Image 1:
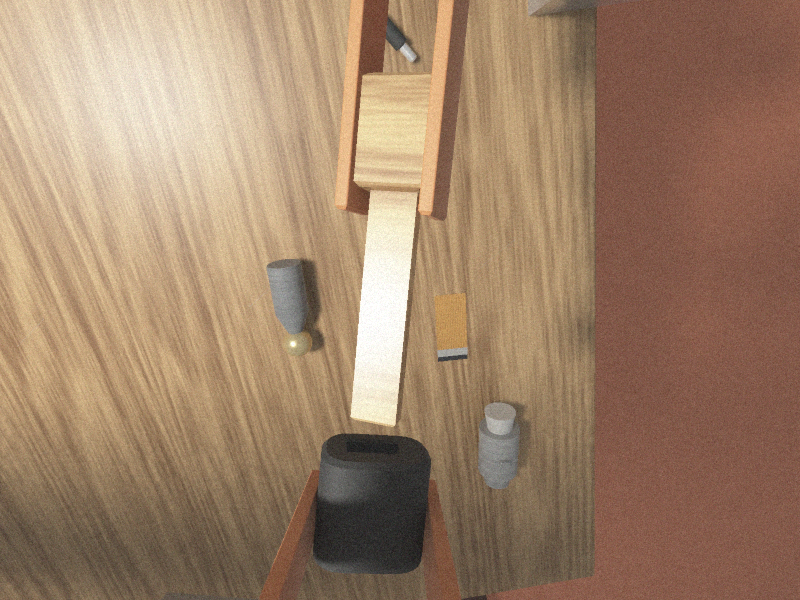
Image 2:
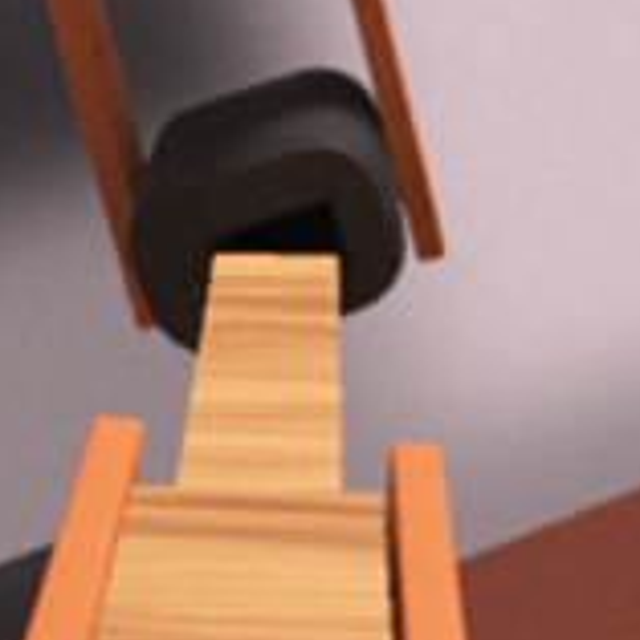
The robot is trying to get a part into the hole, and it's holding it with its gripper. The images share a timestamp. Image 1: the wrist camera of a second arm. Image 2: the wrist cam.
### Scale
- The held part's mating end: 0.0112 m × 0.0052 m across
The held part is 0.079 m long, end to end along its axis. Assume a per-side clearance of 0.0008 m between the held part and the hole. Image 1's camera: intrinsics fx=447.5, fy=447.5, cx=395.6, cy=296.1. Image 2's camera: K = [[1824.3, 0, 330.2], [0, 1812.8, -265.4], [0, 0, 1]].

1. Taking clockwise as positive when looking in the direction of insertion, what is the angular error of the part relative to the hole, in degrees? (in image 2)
21°
